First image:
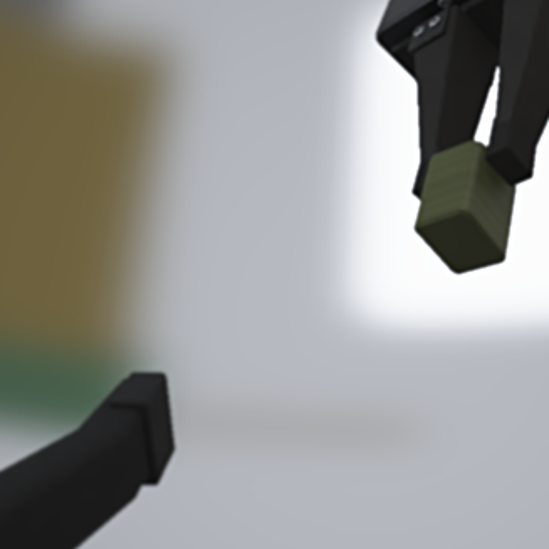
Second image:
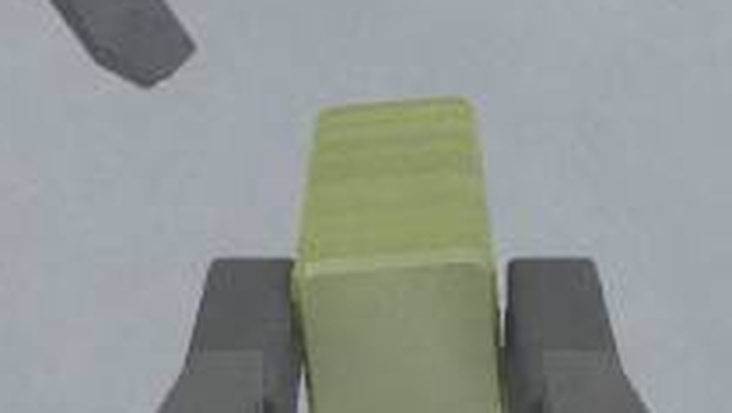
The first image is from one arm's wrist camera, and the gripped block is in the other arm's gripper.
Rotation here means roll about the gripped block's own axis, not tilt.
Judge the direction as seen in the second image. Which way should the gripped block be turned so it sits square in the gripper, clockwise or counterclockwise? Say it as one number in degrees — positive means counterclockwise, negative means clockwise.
-6

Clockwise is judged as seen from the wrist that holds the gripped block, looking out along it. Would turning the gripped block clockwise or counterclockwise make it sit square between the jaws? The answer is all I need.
Clockwise

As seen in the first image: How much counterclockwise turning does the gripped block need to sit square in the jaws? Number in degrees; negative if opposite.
6
